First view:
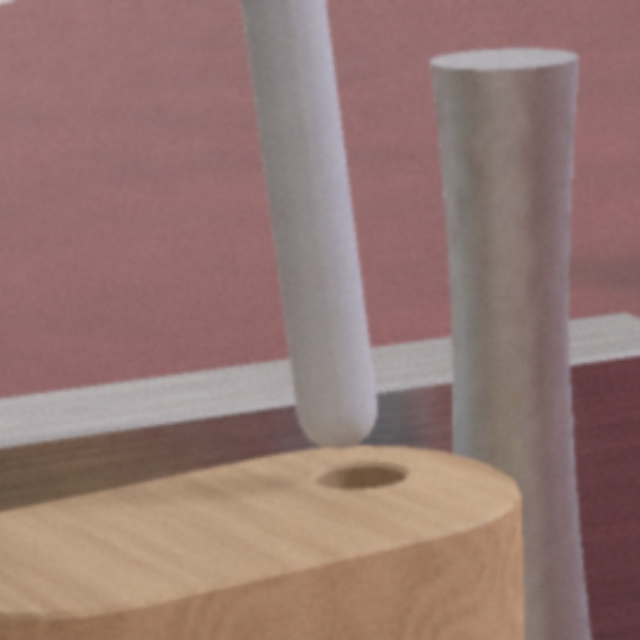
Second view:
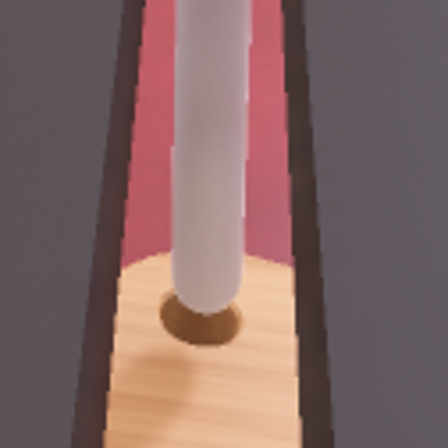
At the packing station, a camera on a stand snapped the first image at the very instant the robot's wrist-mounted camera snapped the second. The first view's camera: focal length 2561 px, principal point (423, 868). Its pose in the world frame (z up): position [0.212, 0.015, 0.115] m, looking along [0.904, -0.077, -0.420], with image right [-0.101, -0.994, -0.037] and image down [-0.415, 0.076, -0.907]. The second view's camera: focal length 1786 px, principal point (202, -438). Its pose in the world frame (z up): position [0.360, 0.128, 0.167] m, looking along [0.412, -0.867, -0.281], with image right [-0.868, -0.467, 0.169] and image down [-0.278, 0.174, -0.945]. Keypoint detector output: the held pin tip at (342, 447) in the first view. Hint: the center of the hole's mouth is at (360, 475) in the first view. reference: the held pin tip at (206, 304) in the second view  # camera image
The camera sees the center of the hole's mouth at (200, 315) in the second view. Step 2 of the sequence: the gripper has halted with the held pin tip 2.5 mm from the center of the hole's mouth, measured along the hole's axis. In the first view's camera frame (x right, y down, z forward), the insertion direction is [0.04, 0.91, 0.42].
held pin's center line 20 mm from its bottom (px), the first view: (307, 184)
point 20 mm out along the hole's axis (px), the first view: (347, 217)
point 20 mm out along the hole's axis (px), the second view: (239, 122)
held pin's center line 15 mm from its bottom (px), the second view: (209, 156)
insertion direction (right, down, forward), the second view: [-0.17, 0.94, 0.28]
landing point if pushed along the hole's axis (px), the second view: (201, 328)
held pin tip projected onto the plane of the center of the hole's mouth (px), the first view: (343, 479)
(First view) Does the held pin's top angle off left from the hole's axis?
yes
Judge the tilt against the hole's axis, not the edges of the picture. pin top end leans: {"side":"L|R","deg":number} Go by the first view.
{"side":"L","deg":5}
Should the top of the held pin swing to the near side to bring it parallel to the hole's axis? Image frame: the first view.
yes
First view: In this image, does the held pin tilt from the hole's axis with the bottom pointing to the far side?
no
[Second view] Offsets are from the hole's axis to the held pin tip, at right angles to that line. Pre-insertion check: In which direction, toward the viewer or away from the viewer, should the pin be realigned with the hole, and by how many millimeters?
Away from the viewer, 1.6 mm
